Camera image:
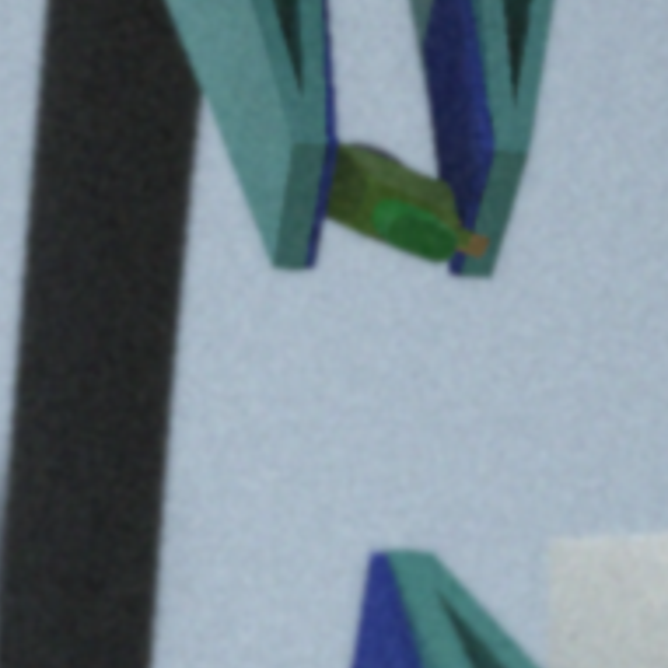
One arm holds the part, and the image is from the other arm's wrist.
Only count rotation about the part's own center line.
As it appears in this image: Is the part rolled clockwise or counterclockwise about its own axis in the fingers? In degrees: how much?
clockwise, 18°
